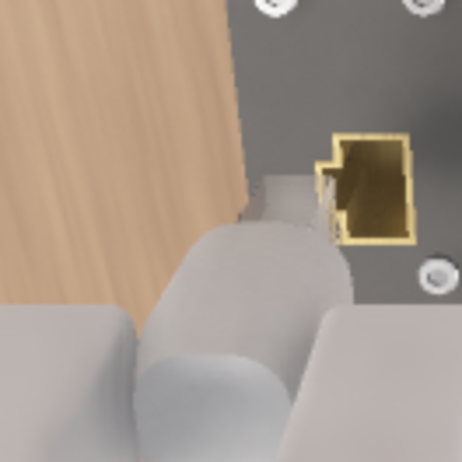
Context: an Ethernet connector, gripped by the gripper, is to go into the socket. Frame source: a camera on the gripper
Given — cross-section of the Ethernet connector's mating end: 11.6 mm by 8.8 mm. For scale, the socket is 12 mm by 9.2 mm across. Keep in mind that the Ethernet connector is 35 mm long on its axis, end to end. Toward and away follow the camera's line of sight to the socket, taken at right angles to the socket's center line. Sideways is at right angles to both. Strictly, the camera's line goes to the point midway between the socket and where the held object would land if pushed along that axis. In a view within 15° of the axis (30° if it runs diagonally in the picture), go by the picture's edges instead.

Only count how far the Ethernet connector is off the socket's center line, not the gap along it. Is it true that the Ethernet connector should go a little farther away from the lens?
Yes

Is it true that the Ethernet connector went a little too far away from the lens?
No

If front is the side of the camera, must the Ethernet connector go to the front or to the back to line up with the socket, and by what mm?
To the back, 3 mm.

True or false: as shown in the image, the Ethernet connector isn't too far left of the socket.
False

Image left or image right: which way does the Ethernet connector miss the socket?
Image left

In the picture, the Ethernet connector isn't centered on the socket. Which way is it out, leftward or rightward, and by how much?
Leftward, 5 mm
